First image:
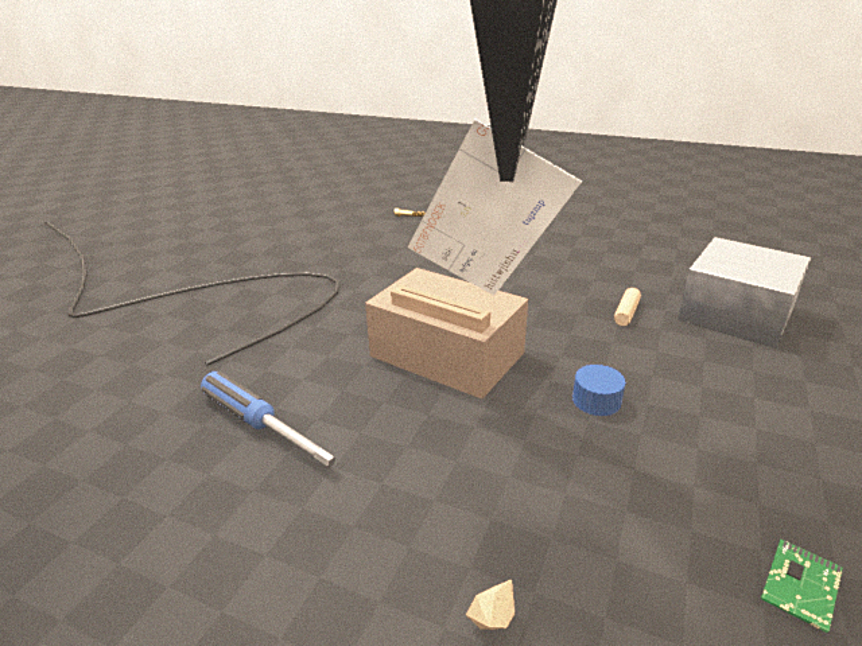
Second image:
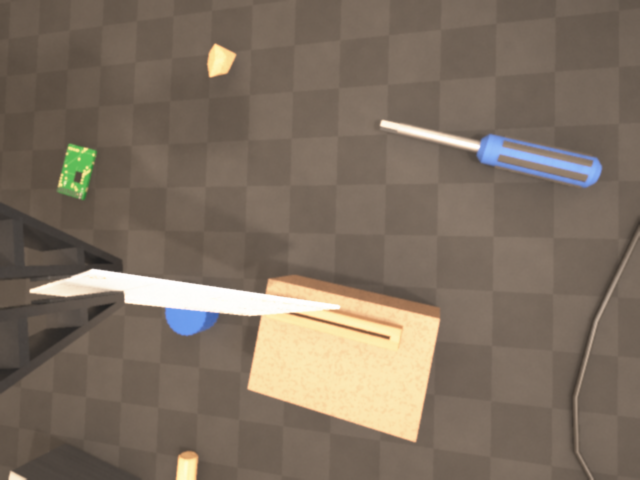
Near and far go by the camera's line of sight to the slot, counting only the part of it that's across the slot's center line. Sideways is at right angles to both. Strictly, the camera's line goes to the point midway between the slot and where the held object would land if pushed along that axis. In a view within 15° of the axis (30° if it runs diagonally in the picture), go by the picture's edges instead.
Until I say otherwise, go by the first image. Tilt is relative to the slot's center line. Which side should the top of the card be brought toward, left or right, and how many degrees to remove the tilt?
Left, 23°

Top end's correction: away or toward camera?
away

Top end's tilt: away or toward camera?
toward

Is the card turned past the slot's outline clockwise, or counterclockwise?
counterclockwise

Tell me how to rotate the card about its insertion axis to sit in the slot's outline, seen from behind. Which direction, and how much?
Clockwise, 17 degrees

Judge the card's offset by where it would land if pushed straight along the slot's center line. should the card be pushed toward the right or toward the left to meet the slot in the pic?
toward the left

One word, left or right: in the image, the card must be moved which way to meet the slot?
left

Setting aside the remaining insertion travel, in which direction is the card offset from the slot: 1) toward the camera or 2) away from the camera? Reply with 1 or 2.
1

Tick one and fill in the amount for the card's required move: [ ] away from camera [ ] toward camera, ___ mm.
Away from camera, 11.4 mm

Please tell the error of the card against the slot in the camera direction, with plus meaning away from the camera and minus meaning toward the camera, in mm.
-11.4 mm
